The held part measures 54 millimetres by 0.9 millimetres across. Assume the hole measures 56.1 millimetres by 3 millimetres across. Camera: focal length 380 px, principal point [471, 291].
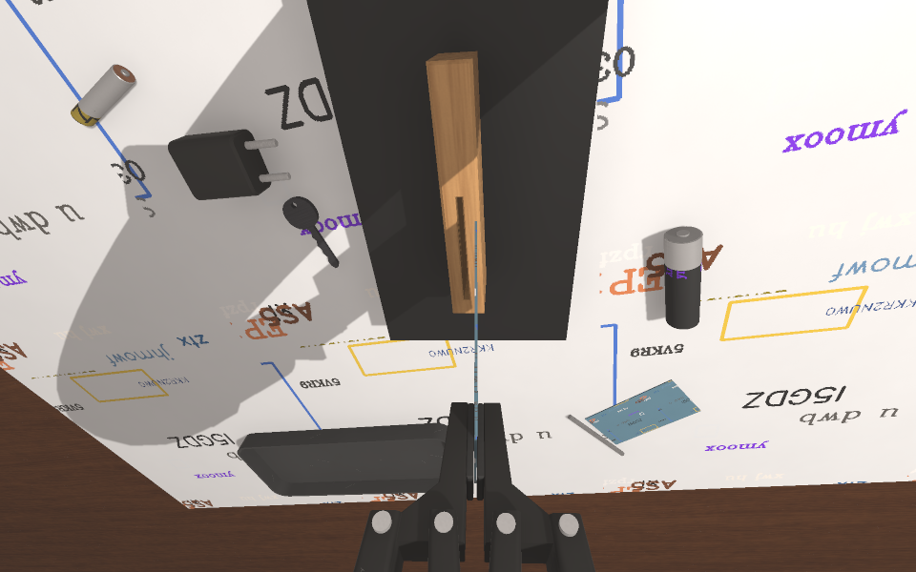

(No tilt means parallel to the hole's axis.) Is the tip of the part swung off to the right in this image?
No.
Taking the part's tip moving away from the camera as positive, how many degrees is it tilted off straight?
-6°
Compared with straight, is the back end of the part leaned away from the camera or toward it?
Away from the camera
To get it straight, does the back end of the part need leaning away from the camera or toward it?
Toward the camera
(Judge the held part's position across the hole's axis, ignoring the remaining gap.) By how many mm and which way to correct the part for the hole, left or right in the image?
7 mm left
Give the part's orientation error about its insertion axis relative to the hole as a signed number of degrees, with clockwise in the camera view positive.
3°
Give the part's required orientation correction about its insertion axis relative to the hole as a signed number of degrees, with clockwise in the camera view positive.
-3°
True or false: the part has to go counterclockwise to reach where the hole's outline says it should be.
True.
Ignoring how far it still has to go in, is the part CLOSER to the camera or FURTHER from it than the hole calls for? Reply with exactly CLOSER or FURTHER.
FURTHER
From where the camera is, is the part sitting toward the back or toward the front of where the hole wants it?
back
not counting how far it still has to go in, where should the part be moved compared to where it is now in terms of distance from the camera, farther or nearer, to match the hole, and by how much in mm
nearer, 4 mm
